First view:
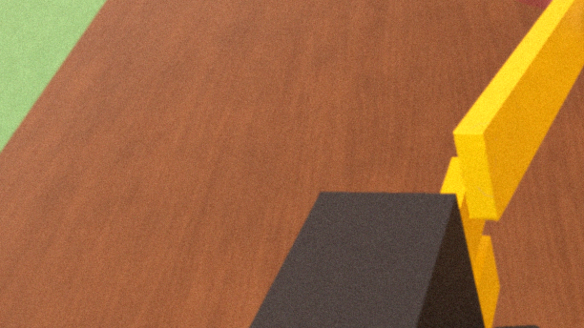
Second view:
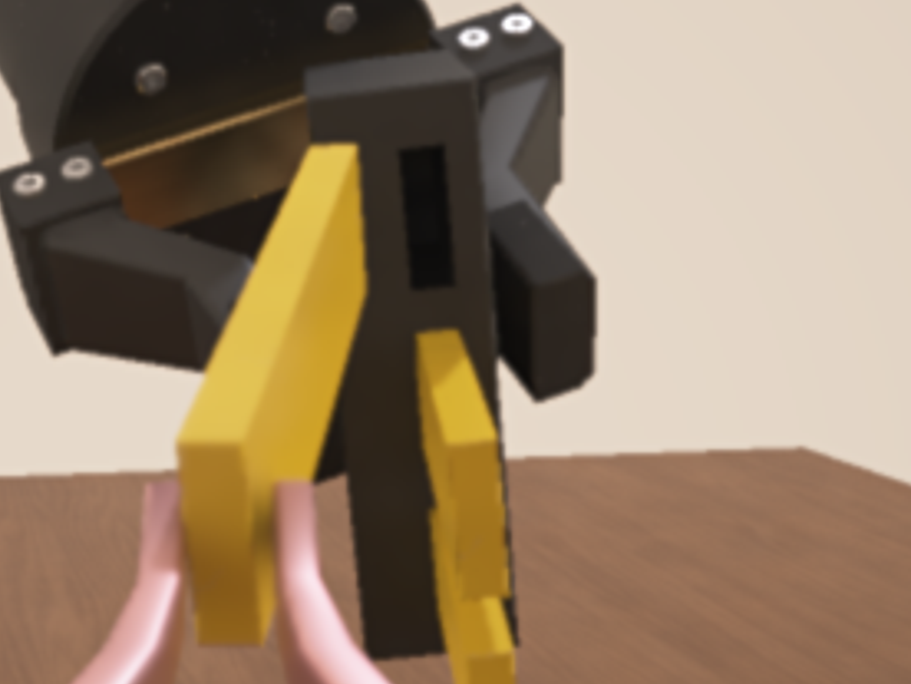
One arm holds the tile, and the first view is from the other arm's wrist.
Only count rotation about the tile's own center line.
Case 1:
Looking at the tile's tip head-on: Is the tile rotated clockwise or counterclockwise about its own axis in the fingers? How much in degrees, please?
5° clockwise
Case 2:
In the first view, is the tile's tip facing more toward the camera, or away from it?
Toward
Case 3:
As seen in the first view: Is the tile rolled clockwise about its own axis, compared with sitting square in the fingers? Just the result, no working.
Yes
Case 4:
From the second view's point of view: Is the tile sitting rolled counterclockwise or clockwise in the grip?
Counterclockwise
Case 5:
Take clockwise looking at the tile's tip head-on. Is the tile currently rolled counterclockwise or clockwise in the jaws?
Clockwise
